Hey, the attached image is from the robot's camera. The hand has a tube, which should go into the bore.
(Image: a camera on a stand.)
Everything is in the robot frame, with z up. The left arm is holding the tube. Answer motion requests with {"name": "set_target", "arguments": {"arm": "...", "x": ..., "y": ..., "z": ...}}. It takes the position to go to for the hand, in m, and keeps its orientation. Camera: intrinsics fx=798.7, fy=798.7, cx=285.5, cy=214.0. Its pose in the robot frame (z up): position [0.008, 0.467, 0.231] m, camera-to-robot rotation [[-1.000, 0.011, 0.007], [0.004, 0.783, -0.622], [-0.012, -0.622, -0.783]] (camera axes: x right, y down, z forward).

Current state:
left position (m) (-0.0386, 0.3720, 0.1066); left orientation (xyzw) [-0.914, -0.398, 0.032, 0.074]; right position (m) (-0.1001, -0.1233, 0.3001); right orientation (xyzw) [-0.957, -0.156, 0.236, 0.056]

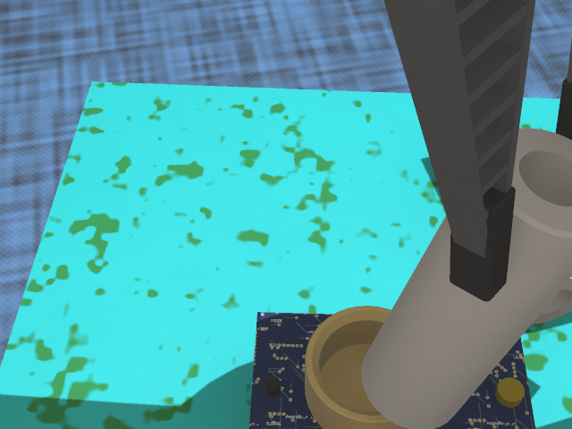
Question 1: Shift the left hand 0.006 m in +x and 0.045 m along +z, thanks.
{"name": "set_target", "arguments": {"arm": "left", "x": -0.0326, "y": 0.3720, "z": 0.1516}}
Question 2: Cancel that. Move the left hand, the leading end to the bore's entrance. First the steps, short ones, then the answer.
Now at (-0.0386, 0.3720, 0.1066)
Move by (0.0097, -0.0086, -0.0048)
x: -0.0386 + 0.0097 = -0.0289
y: 0.3720 - 0.0086 = 0.3634
z: 0.1066 - 0.0048 = 0.1018
=> {"name": "set_target", "arguments": {"arm": "left", "x": -0.0289, "y": 0.3634, "z": 0.1018}}
